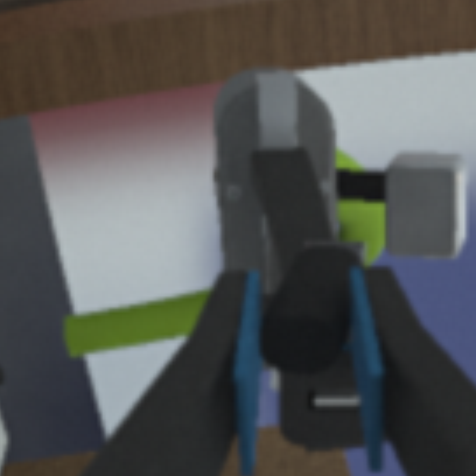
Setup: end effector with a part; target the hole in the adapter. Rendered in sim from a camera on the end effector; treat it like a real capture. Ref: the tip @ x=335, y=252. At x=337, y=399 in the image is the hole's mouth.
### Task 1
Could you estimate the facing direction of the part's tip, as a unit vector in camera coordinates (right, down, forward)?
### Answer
[0.16, -0.38, 0.91]

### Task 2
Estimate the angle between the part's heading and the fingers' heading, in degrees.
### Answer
9 degrees

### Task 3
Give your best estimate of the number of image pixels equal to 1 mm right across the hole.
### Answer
4.7

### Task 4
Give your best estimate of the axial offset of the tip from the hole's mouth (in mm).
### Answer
1.1 mm

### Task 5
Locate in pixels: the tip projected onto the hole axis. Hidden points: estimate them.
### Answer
x=337, y=401

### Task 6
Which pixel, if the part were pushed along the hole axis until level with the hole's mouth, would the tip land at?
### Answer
x=335, y=250

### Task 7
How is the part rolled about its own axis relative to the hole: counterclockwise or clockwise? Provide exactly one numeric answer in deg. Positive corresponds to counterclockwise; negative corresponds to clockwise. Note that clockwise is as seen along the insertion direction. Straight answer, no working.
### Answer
0

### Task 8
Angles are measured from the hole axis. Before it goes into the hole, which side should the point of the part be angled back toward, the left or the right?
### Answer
It should be angled back toward the left.

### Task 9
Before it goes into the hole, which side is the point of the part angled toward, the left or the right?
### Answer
It's angled toward the right.

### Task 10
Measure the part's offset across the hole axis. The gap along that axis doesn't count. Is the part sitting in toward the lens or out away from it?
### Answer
in

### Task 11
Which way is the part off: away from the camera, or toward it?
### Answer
toward

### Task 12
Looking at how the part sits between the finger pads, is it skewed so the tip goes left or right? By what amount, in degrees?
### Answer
Right, 9 degrees

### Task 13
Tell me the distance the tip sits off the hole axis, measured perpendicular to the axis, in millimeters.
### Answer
33.4 mm
